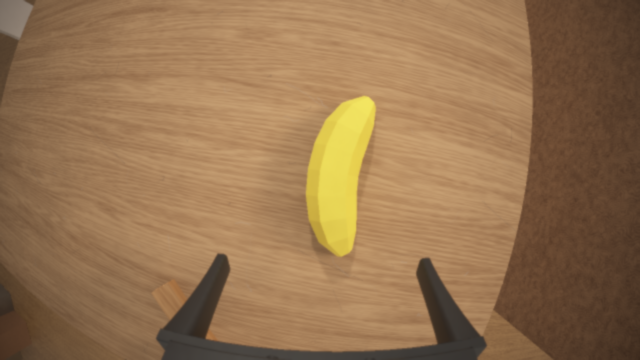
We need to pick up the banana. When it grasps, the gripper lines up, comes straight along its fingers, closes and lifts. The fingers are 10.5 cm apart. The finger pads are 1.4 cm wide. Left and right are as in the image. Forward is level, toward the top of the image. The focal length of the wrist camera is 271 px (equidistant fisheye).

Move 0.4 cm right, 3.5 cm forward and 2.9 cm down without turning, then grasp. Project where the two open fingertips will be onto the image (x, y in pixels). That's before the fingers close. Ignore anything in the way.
[247, 196] and [411, 199]

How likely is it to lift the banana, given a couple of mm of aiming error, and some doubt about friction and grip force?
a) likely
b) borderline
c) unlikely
c
